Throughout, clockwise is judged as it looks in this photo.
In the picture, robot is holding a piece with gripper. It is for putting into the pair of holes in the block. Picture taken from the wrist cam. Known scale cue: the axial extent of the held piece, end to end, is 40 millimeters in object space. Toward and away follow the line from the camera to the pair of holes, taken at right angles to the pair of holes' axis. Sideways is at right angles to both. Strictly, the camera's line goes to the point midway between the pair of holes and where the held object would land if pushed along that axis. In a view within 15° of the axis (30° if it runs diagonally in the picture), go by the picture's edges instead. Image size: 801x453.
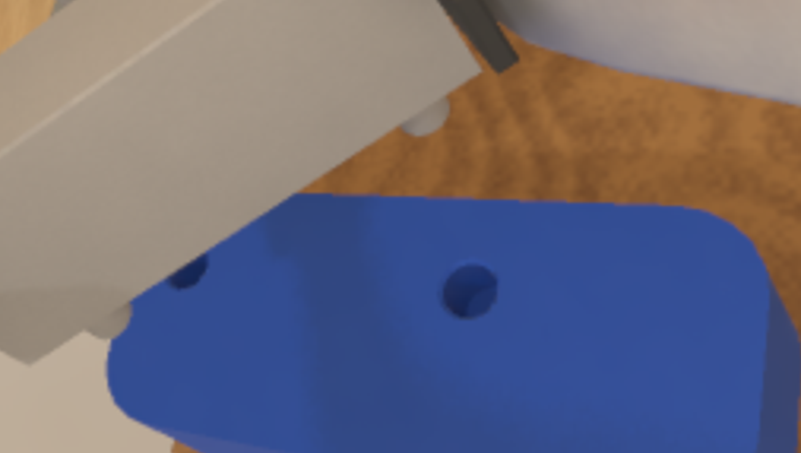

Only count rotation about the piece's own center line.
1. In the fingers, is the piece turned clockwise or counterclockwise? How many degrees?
0 degrees
